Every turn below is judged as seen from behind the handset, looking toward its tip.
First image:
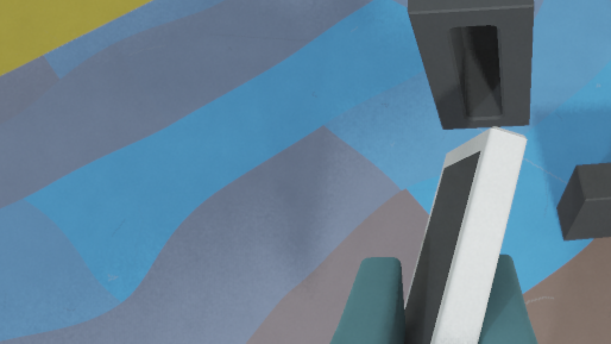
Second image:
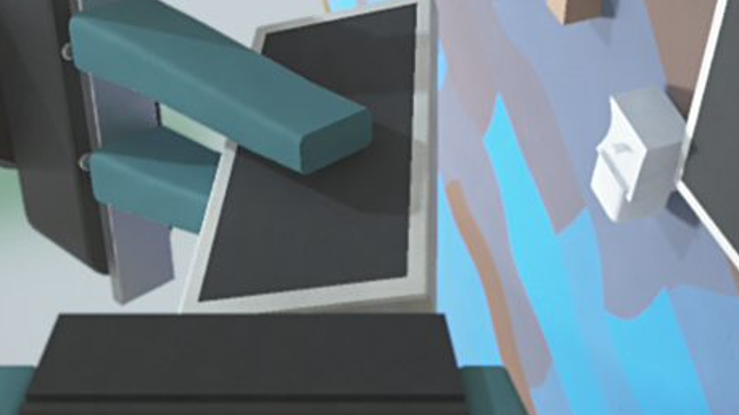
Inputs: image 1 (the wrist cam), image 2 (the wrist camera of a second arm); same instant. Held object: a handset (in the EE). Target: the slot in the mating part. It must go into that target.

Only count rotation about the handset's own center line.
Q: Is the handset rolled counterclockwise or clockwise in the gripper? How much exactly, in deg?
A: clockwise, 13°
